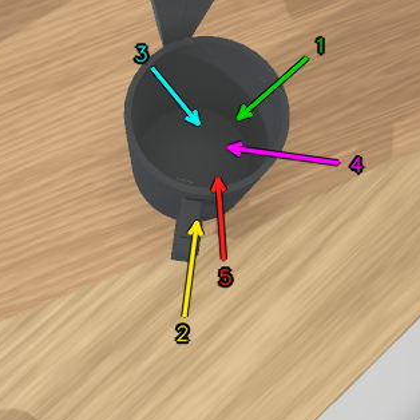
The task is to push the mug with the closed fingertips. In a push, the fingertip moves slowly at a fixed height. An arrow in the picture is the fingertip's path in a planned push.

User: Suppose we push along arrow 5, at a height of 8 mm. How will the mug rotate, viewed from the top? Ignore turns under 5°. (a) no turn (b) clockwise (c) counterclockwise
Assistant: c
